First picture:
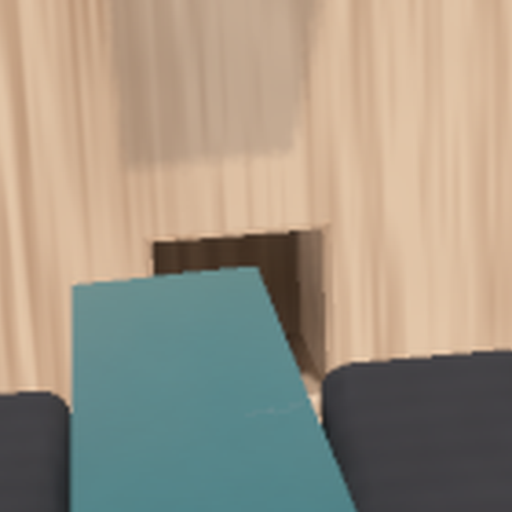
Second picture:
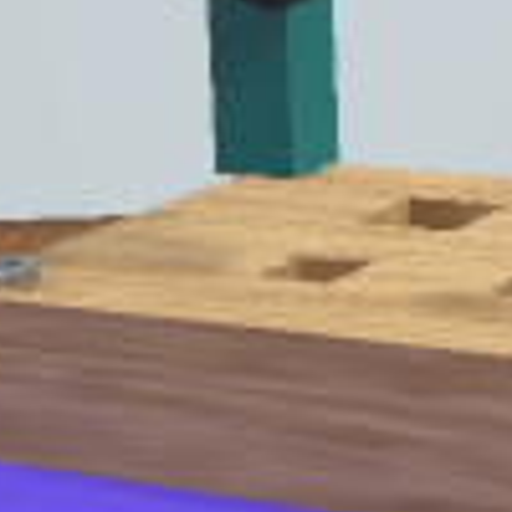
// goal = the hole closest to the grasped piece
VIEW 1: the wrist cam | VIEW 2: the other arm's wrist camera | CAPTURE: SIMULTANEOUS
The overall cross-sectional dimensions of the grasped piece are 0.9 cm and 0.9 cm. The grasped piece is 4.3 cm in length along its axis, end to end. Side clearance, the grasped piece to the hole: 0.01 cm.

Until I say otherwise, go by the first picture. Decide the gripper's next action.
Shift the grasped piece 4.3 mm right. Then guide it straight in.
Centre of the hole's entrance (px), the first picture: [241, 320]
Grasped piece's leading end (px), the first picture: [171, 364]
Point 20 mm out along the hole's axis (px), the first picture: [274, 419]
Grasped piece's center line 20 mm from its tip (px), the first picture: [192, 486]
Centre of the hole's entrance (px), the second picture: [312, 267]
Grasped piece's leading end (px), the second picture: [278, 167]
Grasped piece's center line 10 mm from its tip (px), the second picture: [273, 69]
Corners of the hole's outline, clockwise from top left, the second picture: [249, 274], [298, 253], [373, 260], [326, 282]
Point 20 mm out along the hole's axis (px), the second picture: [303, 75]
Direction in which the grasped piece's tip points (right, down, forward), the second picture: [0.04, 0.99, 0.10]
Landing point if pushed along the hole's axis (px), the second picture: [283, 277]
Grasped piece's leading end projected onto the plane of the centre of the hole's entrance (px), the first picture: [162, 313]

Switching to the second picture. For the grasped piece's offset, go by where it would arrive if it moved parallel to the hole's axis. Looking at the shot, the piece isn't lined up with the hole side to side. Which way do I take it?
Right

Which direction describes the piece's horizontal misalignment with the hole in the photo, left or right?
Left
